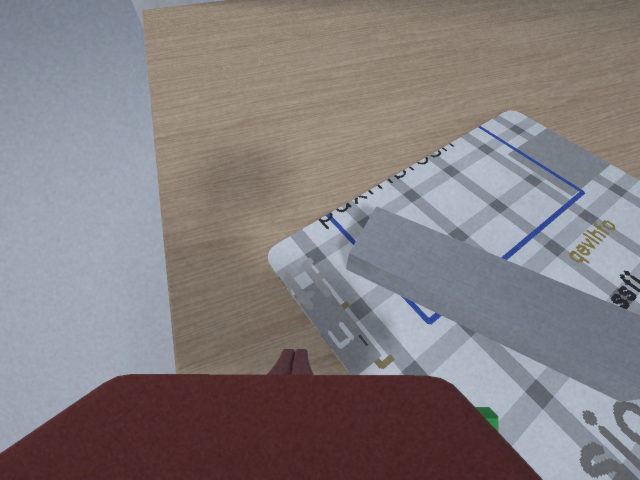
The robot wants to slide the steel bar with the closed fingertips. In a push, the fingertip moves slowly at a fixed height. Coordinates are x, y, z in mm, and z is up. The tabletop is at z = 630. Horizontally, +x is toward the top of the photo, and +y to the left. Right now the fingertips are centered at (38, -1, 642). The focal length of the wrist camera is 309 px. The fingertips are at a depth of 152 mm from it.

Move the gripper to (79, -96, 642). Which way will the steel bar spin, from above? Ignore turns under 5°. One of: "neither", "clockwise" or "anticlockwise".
clockwise

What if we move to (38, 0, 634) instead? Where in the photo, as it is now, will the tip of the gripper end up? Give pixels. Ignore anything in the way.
(293, 362)

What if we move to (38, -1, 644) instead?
(294, 357)
